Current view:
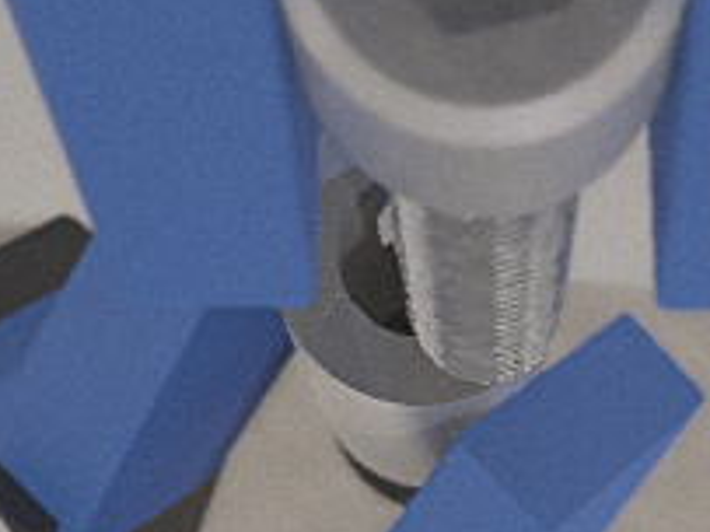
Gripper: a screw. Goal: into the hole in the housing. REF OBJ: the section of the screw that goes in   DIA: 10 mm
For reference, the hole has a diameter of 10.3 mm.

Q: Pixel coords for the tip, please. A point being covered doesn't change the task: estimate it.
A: (485, 307)

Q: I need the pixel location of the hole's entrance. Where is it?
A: (417, 254)

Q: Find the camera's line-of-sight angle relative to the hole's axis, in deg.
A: 15

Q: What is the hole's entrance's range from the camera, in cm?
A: 13.7 cm

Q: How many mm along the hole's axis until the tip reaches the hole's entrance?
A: Unclear from nearly end-on: roughly 0 to 9 mm. A look from the side would help.

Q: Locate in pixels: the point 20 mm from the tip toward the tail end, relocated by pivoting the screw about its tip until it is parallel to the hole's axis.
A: (484, 216)

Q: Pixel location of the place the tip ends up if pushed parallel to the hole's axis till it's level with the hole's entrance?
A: (485, 311)

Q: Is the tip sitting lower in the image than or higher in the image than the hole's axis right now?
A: Lower

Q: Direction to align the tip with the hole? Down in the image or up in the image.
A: Up

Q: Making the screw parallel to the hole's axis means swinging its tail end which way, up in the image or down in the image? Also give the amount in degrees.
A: 0°

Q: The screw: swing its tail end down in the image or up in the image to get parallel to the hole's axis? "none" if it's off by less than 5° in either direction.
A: none
